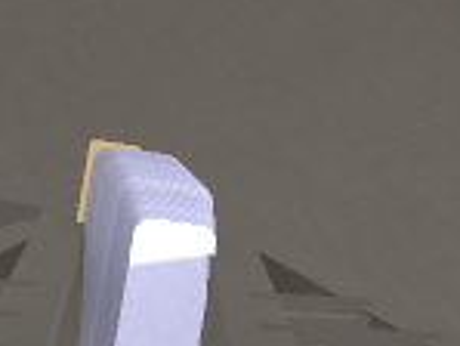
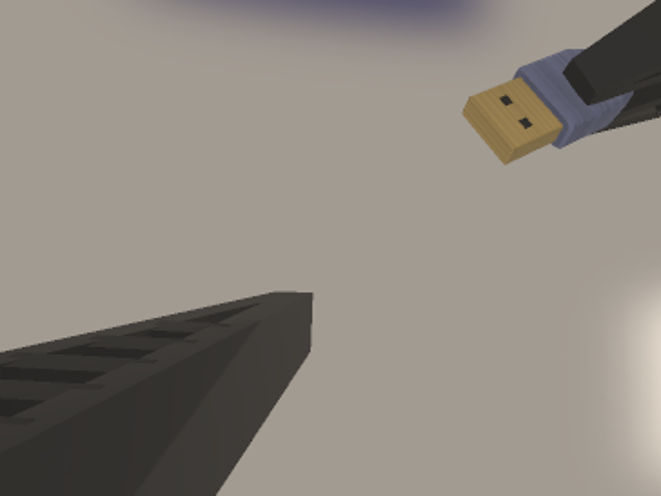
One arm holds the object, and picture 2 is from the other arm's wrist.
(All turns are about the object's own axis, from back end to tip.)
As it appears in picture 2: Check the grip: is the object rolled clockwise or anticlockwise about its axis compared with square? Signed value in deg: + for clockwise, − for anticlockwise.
-8
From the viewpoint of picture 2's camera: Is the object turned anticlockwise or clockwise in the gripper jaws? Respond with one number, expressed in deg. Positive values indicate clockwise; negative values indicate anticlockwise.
-8
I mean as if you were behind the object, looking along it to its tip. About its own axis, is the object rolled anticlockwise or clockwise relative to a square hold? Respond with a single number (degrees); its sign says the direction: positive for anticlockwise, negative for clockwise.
-8
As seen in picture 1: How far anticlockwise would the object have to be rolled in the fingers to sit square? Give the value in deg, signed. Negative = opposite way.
8
